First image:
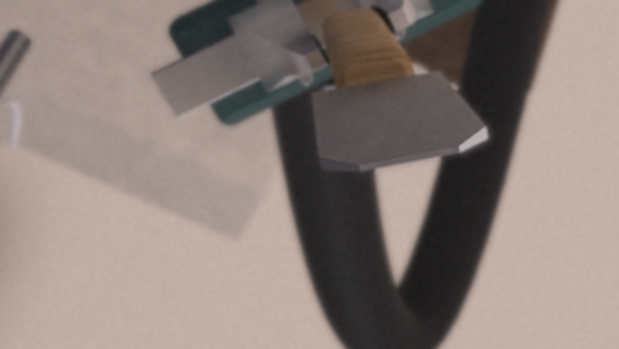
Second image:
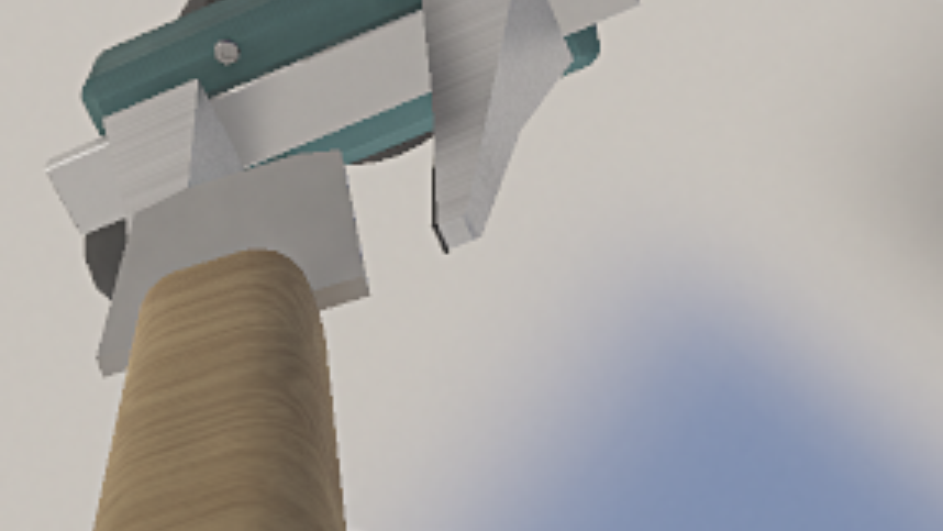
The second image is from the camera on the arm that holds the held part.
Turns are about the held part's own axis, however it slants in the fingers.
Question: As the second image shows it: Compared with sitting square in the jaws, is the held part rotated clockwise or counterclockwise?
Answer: counterclockwise
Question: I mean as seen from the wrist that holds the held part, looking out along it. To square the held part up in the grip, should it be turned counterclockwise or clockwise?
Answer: clockwise
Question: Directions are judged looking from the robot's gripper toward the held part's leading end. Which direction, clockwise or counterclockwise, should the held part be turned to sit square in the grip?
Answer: clockwise
